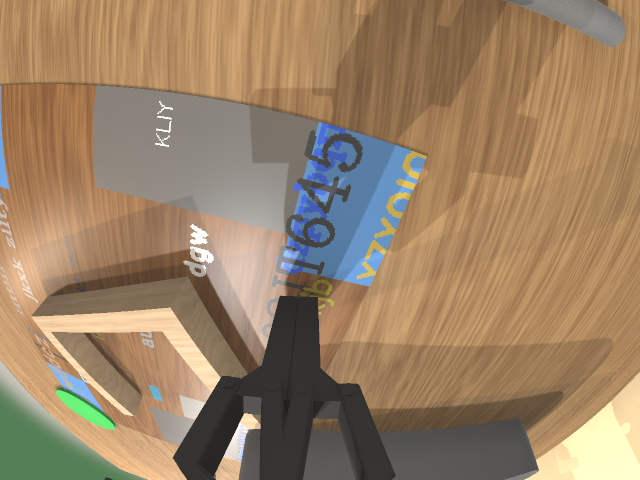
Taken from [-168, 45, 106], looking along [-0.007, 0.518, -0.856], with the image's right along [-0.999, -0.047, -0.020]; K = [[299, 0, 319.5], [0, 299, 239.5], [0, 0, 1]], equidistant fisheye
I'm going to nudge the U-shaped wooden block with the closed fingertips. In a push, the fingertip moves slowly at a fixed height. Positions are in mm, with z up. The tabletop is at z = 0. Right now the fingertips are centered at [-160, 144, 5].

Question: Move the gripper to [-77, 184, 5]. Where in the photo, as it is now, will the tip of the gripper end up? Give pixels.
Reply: [163, 341]

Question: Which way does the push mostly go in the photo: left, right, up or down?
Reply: left

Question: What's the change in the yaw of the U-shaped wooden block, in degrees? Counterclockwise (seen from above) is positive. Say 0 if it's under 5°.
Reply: 0
